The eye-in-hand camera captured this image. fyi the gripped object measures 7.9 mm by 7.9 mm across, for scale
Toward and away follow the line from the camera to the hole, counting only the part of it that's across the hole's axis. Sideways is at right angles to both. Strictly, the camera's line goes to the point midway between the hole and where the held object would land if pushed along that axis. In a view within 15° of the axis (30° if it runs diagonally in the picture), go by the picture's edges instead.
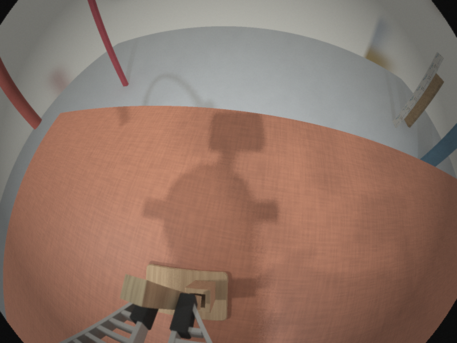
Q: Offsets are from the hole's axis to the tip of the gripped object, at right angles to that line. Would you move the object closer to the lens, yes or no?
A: No
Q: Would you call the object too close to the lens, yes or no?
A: Yes
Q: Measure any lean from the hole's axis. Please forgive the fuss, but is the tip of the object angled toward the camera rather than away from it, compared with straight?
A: No
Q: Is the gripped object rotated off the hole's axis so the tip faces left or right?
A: Right
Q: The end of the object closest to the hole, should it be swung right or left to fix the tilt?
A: It should be swung left.
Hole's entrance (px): (197,300)
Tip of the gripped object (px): (193,302)
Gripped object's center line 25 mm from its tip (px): (173,299)
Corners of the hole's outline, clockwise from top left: (189,292), (205,294), (205,307), (189,306)
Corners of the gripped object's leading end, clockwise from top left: (187,294), (201,296), (200,310), (185,307)
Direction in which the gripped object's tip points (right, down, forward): [0.16, 0.73, 0.67]
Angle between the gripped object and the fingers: 60.5 deg
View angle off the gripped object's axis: 19.0 deg
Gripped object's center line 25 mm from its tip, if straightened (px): (180,318)
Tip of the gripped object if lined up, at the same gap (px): (193,305)
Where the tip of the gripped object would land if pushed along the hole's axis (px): (197,297)
